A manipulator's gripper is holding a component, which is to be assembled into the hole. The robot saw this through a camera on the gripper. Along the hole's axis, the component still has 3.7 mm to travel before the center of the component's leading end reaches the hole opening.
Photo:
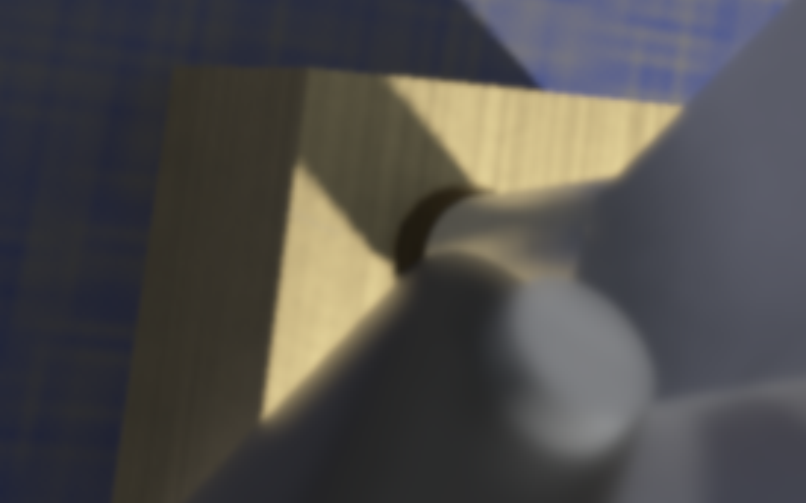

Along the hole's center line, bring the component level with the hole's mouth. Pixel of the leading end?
(459, 254)
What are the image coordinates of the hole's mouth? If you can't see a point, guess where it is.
(459, 254)
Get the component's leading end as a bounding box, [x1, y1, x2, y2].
[436, 212, 522, 304]
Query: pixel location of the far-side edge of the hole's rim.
(521, 266)
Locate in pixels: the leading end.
(480, 258)
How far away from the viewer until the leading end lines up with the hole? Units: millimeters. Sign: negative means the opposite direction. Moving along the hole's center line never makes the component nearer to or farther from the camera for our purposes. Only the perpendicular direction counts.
0.0
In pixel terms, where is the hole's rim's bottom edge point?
(444, 321)
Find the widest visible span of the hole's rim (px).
137 px
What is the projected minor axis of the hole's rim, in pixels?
125 px
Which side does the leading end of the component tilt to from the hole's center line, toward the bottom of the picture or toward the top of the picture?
Down
